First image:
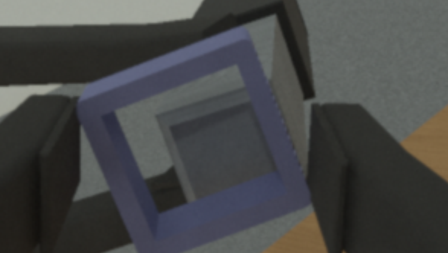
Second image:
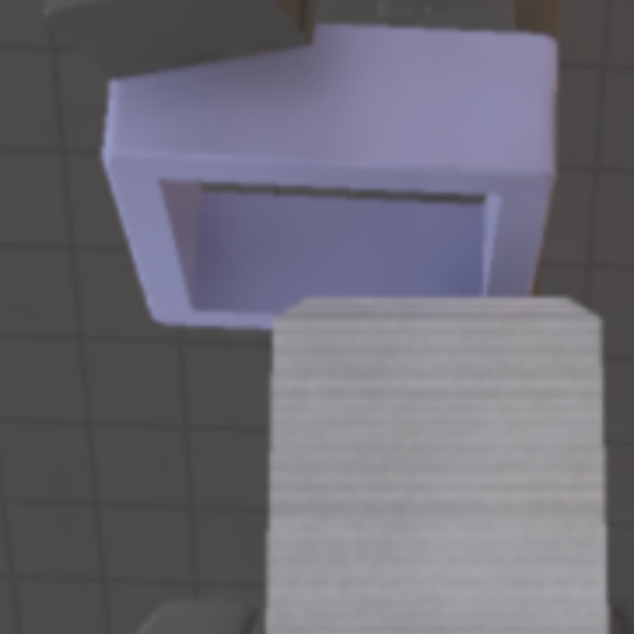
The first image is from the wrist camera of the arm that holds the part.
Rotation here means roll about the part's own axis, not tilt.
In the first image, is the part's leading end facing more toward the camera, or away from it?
away

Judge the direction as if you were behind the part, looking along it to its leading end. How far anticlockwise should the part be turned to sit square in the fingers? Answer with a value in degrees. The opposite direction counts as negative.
-23.2

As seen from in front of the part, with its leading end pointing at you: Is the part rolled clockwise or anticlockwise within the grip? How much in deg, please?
23.2° clockwise
